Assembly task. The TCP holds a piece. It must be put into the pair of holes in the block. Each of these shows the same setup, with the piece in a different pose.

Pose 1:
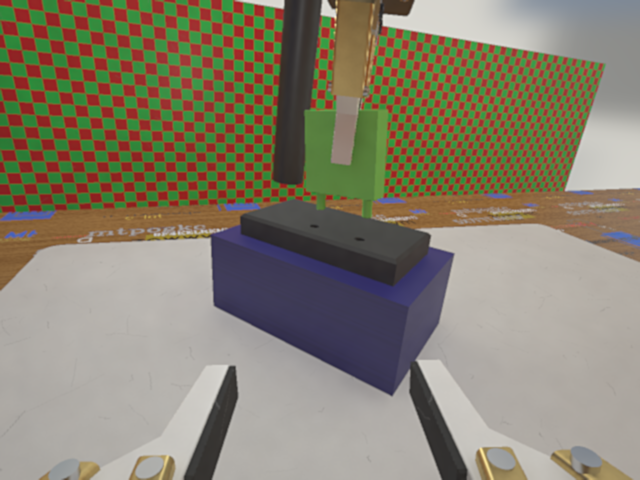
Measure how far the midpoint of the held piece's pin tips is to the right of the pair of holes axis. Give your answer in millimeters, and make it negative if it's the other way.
+2.8
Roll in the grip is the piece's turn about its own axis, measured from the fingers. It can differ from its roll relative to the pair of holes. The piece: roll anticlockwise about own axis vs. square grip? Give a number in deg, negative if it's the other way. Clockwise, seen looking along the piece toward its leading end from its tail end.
-28
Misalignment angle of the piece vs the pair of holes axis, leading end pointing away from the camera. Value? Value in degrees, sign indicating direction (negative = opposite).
-2
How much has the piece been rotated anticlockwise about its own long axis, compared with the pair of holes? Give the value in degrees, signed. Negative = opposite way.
-3
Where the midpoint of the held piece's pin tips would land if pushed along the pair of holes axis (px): (340, 233)
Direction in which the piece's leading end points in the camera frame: [0.00, 0.94, 0.33]
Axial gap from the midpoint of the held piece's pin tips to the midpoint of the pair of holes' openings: 12.8 mm

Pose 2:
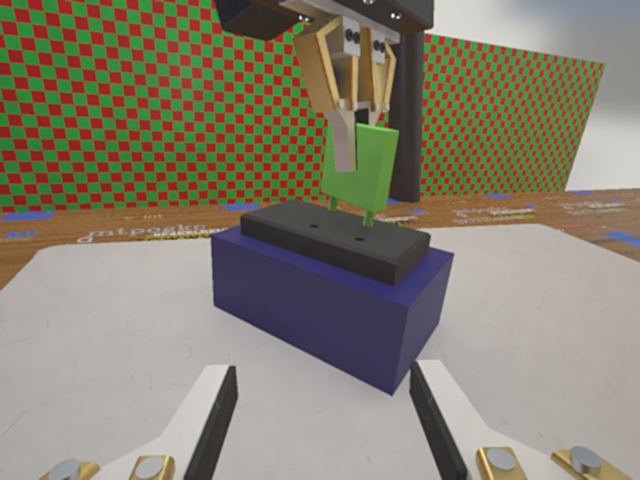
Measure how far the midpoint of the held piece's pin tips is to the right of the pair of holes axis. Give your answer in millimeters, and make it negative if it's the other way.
+7.2
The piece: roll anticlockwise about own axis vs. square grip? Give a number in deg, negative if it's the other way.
-16
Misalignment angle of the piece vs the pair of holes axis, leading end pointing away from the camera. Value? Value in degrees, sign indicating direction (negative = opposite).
+1
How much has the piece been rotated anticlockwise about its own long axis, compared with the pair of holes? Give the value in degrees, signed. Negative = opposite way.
-16
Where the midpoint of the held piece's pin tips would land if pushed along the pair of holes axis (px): (348, 224)
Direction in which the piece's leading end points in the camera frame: [-0.10, 0.92, 0.38]
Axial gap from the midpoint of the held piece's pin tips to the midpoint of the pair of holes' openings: 4.8 mm

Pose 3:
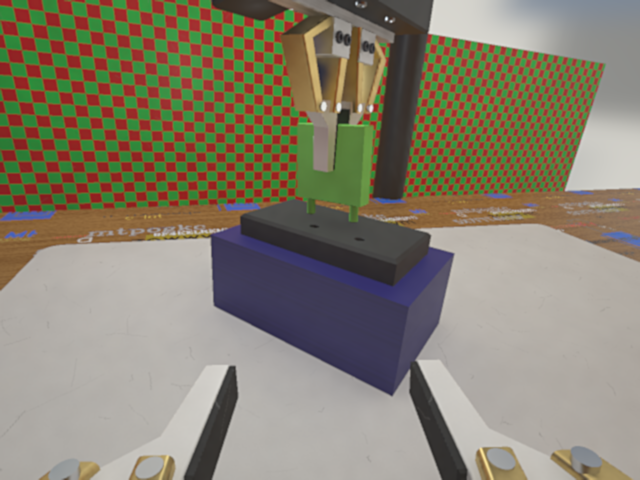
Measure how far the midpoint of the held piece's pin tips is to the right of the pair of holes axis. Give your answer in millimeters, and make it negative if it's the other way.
-3.9
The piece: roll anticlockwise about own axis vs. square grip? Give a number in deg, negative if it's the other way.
0
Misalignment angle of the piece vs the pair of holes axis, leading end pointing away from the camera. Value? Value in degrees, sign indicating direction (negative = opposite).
-2
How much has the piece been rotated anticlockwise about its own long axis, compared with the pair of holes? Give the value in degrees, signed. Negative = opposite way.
0
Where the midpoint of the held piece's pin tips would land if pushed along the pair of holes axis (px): (330, 223)
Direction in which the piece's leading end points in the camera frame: [-0.02, 0.94, 0.33]
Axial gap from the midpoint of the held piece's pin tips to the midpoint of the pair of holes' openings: 3.9 mm

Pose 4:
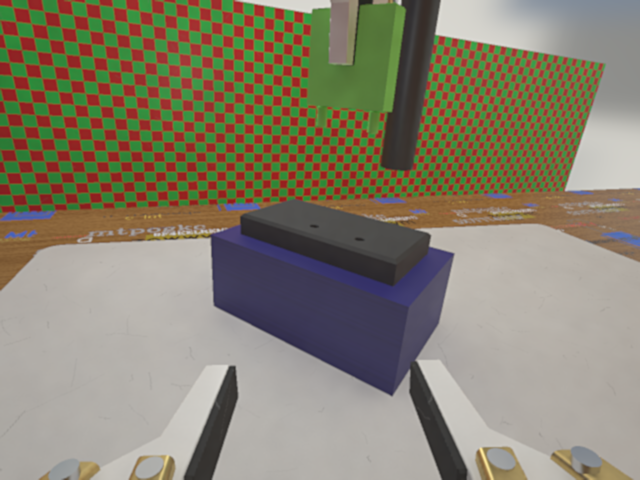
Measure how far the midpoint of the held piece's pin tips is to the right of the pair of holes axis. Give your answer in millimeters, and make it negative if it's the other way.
0.0
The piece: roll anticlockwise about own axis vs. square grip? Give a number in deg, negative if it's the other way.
0
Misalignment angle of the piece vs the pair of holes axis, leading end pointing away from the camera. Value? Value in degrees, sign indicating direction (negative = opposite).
0
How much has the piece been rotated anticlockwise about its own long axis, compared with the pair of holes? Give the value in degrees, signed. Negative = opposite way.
0
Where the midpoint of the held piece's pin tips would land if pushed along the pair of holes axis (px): (336, 232)
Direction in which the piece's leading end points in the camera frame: [-0.07, 0.93, 0.36]
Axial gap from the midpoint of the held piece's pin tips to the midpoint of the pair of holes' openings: 59.9 mm

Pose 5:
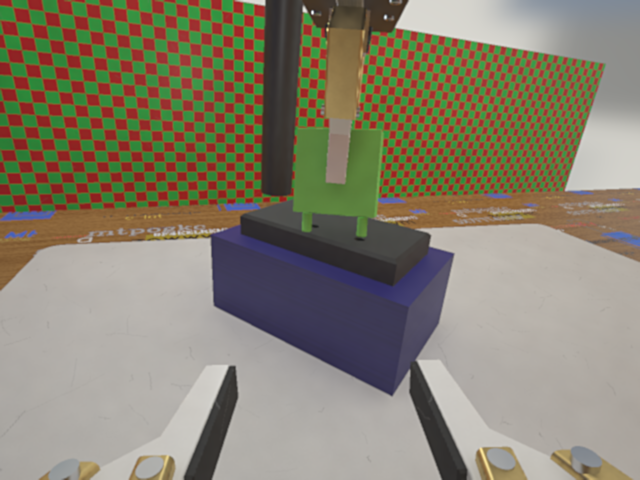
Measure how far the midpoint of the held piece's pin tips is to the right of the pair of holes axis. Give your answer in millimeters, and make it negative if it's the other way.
-1.7
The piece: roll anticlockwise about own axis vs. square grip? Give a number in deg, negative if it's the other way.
-11
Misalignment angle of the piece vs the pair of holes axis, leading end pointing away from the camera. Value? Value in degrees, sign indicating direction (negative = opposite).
-14
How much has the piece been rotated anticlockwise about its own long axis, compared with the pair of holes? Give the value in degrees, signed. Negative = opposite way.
+17
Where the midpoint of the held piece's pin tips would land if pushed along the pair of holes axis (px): (332, 240)
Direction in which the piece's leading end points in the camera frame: [-0.06, 0.99, 0.13]
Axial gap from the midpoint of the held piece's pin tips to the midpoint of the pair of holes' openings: 3.7 mm

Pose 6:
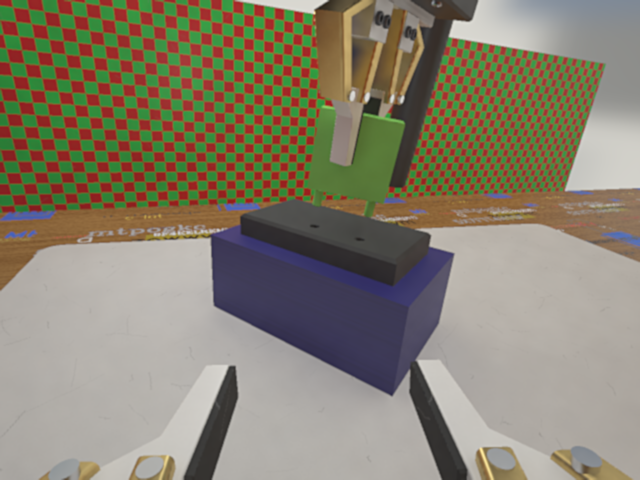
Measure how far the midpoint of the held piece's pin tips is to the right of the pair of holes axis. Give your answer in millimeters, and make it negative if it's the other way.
+2.3
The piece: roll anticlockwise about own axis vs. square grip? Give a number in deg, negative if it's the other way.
+27
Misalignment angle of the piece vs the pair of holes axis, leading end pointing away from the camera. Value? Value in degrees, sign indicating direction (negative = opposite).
+4
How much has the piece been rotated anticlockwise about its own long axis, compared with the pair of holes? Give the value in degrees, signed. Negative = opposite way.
+27
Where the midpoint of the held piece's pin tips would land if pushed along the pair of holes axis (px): (340, 228)
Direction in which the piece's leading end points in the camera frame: [-0.17, 0.88, 0.44]
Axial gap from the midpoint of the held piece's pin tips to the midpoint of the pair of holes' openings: 11.6 mm
